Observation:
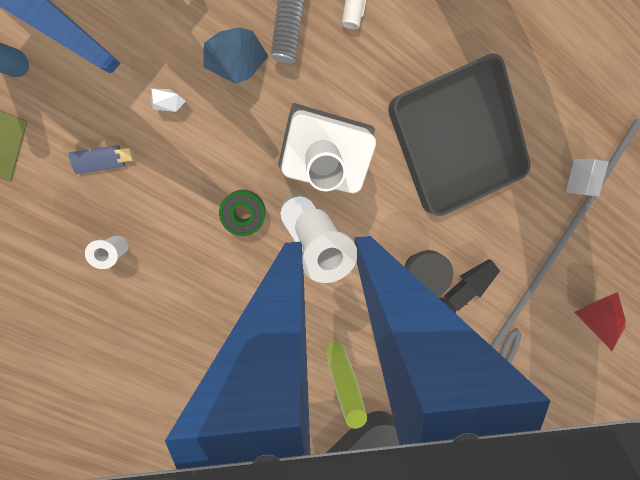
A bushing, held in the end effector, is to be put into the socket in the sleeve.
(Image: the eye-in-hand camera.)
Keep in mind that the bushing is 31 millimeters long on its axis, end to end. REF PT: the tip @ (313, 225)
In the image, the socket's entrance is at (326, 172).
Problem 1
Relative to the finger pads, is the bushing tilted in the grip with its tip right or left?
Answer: left
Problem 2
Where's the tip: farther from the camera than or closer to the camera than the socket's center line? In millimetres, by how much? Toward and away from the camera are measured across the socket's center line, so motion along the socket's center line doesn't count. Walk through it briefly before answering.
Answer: Tip at (313, 225), socket at (326, 172)
Gap along the axis ≈ 31.1 mm
Pushed straight in, it lands at (311, 201)
Its miss has a component of 26.5 px farther from the camera
Scale that way ≈ 1.78 px/mm
Offset = 26.5 / 1.78 = 14.9 mm
Answer: farther, 14.9 mm
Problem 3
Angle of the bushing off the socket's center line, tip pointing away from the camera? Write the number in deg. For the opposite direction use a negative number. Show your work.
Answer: Tip at (313, 225)
30 mm back along its center line: (329, 258)
If it were straight, that would be at (315, 257)
The difference has a component of 4.0 px farther from the camera
At about 2.15 px/mm, that's 4.0 / 2.15 = 1.9 mm
Its tail end leans asin(1.9 / 30) = 4° that way, so its tip points closer to the camera
Answer: -4
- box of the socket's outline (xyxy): [309, 155, 343, 189]
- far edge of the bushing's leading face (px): (315, 241)
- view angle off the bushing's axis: 30°
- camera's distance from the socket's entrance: 19.8 cm
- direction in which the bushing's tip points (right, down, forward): [-0.27, -0.49, 0.83]
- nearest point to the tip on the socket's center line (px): (331, 192)
